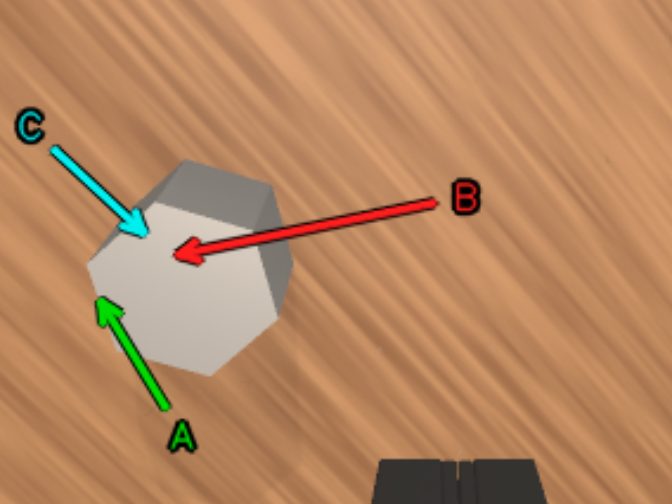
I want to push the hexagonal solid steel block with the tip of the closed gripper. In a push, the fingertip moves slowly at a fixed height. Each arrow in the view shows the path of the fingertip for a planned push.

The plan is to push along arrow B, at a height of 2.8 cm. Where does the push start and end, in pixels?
From [433, 203] to [178, 254]

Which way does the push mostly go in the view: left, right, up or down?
left

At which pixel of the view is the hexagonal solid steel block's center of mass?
[197, 264]

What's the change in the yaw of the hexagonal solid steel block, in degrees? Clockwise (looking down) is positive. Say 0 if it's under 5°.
-30
